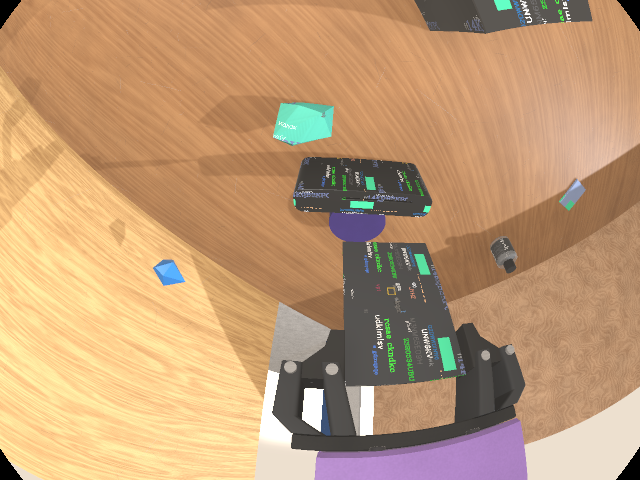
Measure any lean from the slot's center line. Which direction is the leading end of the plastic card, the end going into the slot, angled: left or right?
left
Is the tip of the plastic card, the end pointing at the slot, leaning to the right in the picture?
No
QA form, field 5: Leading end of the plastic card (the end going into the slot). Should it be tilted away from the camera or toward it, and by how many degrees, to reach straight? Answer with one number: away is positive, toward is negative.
-6°
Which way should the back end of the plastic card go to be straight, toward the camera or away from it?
Away from the camera, by 6°.
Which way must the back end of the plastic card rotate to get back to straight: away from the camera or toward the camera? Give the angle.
Away from the camera, 6°
